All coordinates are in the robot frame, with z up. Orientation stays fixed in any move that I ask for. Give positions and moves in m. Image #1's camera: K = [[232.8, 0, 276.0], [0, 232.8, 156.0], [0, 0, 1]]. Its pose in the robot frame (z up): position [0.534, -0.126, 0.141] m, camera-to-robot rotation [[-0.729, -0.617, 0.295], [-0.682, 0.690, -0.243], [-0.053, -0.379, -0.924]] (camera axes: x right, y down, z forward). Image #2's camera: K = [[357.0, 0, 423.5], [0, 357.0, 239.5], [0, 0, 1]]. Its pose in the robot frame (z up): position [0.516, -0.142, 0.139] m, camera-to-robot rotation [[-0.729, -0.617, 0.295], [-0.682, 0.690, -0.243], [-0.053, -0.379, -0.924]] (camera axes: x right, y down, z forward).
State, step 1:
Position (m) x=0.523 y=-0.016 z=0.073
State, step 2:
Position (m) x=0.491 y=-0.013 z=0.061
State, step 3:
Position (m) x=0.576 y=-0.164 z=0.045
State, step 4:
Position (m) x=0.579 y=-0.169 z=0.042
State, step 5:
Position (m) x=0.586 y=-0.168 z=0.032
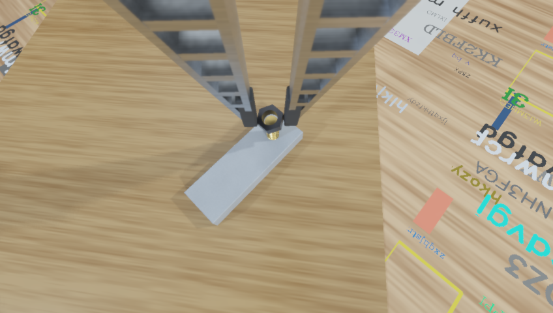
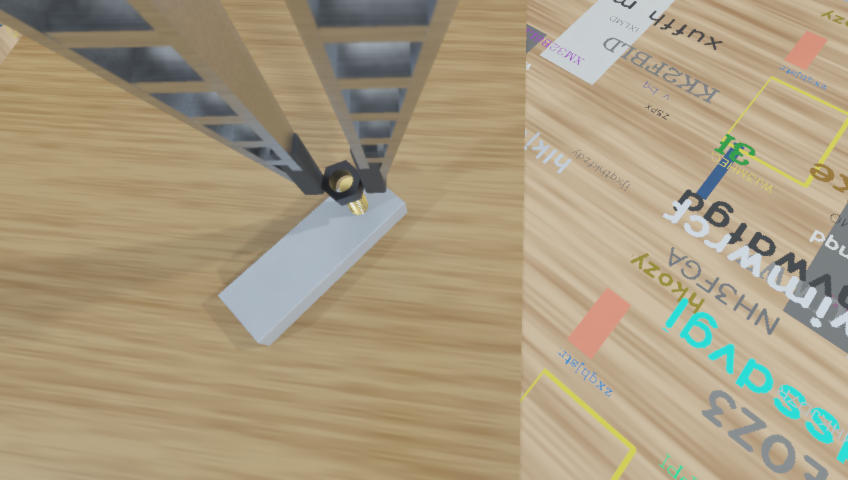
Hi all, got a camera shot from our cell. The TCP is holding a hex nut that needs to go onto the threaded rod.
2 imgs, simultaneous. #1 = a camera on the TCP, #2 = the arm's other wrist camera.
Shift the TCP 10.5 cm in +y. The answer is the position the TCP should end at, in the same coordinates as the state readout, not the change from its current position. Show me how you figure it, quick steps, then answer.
Now at x=0.586 y=-0.168 z=0.032
Move by x=0.000 y=0.105 z=0.000
x: 0.586 + 0.000 = 0.586
y: -0.168 + 0.105 = -0.063
z: 0.032 + 0.000 = 0.032
Final answer: x=0.586 y=-0.063 z=0.032
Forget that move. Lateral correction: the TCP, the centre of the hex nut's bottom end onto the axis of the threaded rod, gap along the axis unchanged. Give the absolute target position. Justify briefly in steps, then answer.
Now at x=0.586 y=-0.168 z=0.032
Move by x=0.002 y=-0.002 z=0.000
x: 0.586 + 0.002 = 0.588
y: -0.168 - 0.002 = -0.170
z: 0.032 + 0.000 = 0.032
Final answer: x=0.588 y=-0.170 z=0.032
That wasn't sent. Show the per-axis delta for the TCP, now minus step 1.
x=0.063 y=-0.152 z=-0.041
